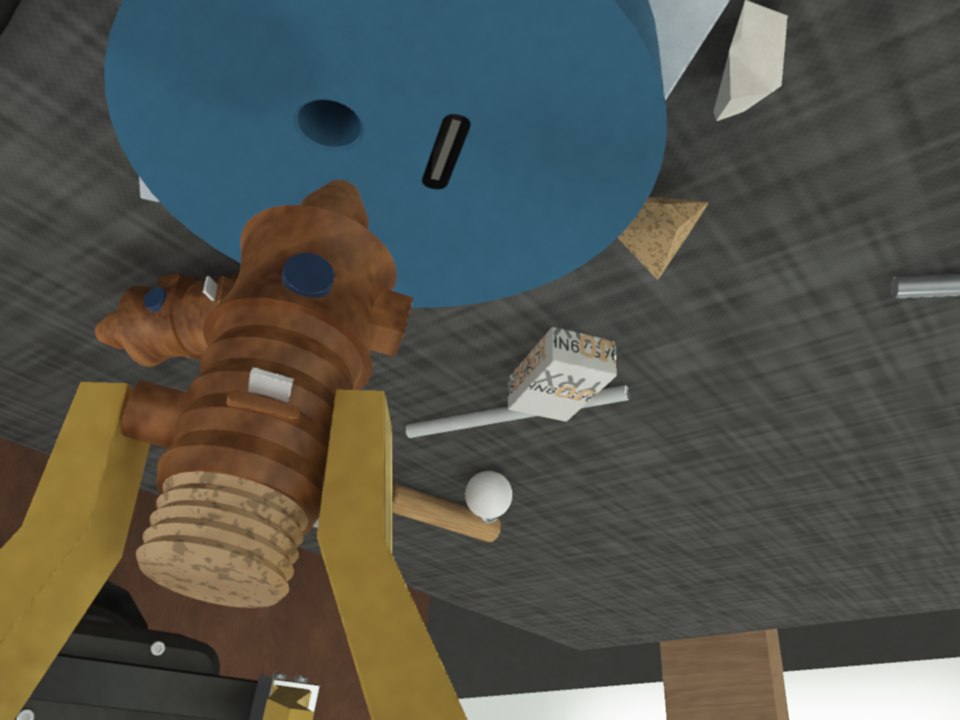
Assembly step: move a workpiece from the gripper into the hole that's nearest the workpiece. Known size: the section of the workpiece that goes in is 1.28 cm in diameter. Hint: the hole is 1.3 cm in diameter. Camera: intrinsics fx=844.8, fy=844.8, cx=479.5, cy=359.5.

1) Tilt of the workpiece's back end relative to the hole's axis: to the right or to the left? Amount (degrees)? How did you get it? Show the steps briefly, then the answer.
Tip at (342, 192)
50 mm back along its center line: (265, 419)
If it were straight, that would be at (306, 434)
The difference has a component of 43.0 px to the left
At about 6.57 px/mm, that's 43.0 / 6.57 = 6.5 mm
Its back end leans asin(6.5 / 50) = 7° that way, so its tip points to the right
Answer: 7 degrees left

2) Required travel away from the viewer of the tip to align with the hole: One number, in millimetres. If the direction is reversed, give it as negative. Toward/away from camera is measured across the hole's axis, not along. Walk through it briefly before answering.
Tip at (342, 192), hole at (329, 126)
Gap along the axis ≈ 21.7 mm
Pushed straight in, it lands at (355, 109)
Its miss has a component of 21.9 px toward the viewer
Scale that way ≈ 3.6 px/mm
Offset = 21.9 / 3.6 = 6.1 mm
Answer: 6.1

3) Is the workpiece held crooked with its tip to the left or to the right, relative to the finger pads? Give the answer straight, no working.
Right

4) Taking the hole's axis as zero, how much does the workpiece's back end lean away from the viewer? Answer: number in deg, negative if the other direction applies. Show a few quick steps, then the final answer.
If it were straight, the workpiece would be seen about 50° from end-on
It's seen about 47° from end-on
Its back end leans 50 - 47 = 3° toward the viewer, so its tip points away from the viewer
Answer: -3

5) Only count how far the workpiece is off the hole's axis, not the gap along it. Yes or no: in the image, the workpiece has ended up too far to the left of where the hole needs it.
No
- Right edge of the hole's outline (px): (360, 133)
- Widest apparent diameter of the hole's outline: 65 px
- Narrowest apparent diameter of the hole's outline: 45 px
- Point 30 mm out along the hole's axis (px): (309, 242)
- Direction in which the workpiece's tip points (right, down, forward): [0.15, -0.81, 0.57]
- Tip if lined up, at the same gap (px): (315, 208)
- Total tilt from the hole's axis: 8 degrees
